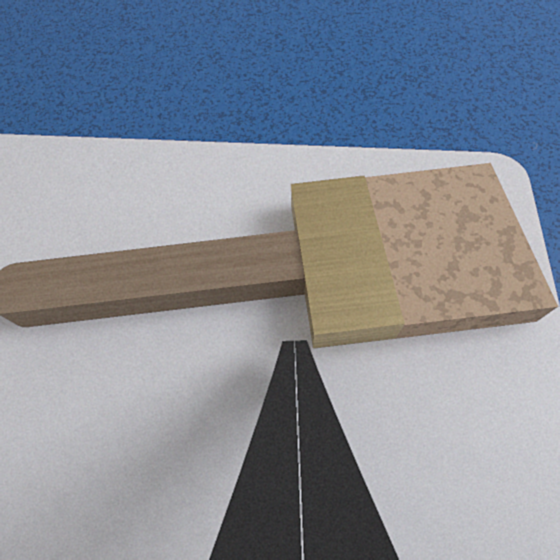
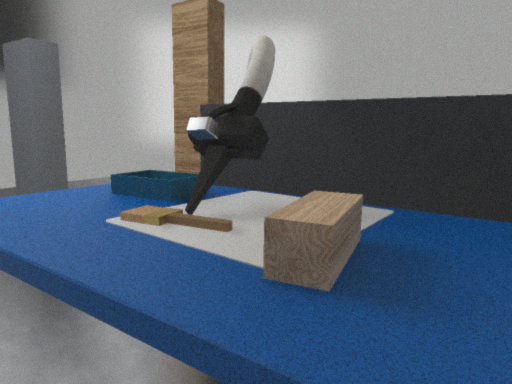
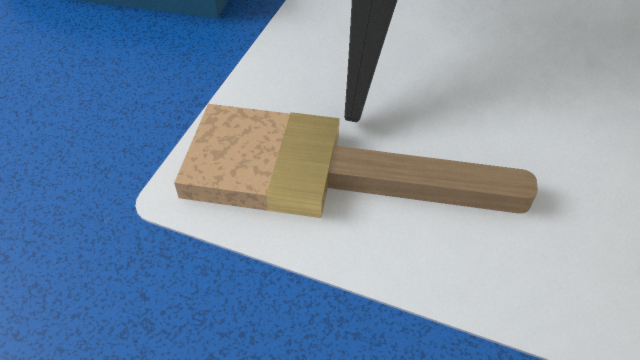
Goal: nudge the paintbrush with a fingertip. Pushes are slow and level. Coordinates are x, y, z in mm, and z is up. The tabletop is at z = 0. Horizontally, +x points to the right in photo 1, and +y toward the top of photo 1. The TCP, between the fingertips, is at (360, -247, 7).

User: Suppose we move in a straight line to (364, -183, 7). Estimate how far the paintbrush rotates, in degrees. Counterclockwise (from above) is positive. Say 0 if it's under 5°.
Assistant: -25
